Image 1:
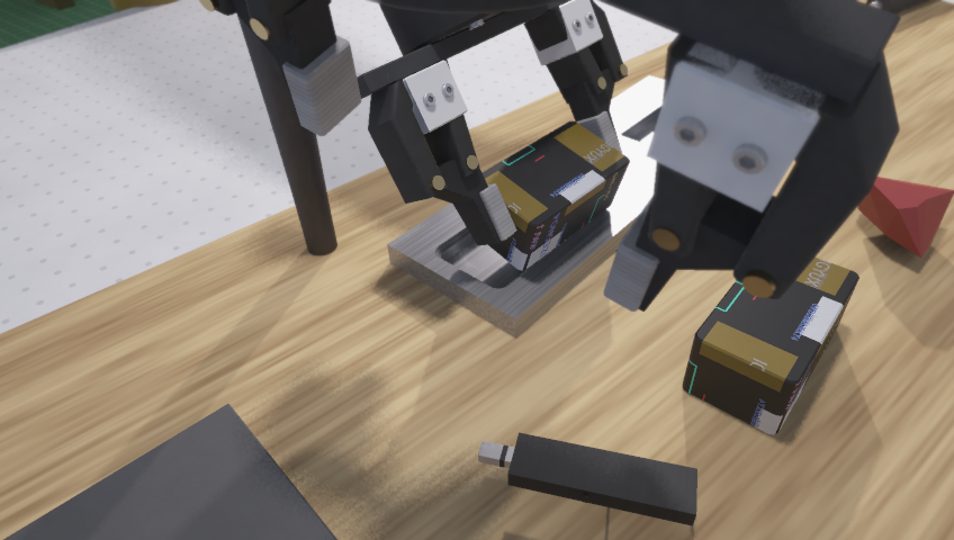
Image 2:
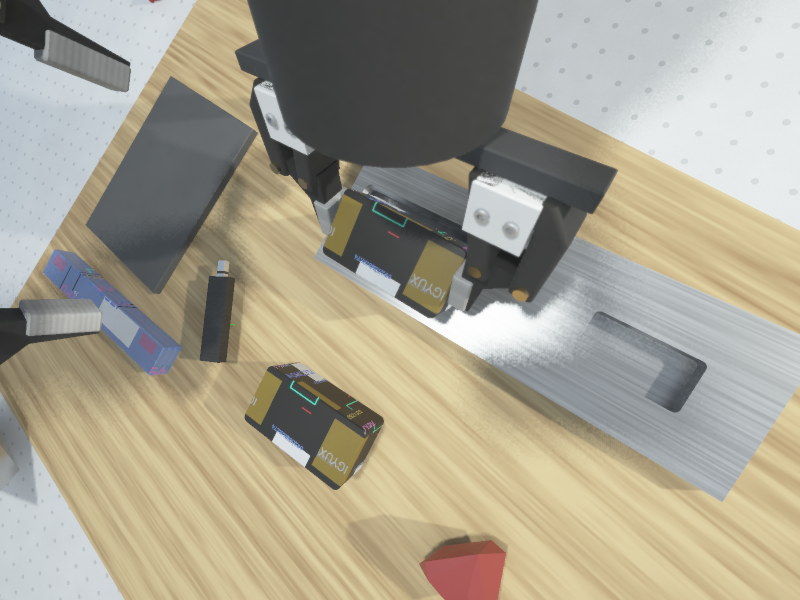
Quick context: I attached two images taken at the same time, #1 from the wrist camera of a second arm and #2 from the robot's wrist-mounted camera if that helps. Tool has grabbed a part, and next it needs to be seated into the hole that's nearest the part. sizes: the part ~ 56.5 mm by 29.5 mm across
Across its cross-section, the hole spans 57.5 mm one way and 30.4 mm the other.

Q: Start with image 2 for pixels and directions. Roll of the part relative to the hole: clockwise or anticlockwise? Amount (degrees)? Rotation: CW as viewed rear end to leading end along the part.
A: 1.2° clockwise
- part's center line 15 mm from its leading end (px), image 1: [550, 185]
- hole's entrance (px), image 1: [518, 231]
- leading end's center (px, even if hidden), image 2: [410, 251]
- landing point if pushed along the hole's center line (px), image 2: [412, 254]
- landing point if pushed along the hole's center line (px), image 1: [540, 225]
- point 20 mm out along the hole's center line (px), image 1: [518, 187]
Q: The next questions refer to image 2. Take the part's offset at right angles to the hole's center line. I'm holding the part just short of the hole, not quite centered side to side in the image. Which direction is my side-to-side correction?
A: Leftward.
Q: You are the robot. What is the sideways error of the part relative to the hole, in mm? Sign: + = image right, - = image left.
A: +5 mm
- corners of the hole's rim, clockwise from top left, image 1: [436, 252], [533, 185], [594, 211], [499, 287]
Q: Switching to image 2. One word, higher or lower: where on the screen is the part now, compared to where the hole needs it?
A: lower
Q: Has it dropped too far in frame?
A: Yes
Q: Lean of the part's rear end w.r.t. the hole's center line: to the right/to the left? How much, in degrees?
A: 7.0° left
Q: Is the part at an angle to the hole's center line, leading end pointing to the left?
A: no
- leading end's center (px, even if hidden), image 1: [540, 214]
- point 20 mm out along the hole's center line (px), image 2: [388, 225]
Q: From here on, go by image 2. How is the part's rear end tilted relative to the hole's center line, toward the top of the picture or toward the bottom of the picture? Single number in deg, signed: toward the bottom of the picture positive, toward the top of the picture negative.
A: 12.9
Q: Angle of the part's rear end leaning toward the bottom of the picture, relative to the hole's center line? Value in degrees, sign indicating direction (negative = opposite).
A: 12.9
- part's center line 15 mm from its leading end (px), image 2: [396, 251]
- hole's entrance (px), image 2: [402, 238]
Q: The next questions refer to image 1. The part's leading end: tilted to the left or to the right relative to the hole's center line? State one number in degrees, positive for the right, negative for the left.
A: -11.9
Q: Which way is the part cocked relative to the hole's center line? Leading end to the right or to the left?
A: left
